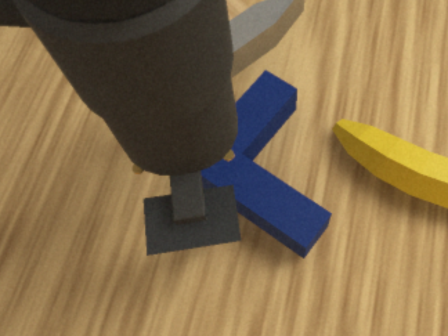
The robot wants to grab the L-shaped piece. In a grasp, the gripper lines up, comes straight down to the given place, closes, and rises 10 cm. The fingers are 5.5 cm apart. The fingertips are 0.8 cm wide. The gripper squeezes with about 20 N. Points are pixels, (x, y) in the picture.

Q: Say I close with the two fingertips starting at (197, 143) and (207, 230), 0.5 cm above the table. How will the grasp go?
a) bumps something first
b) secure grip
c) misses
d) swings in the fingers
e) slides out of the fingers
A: e
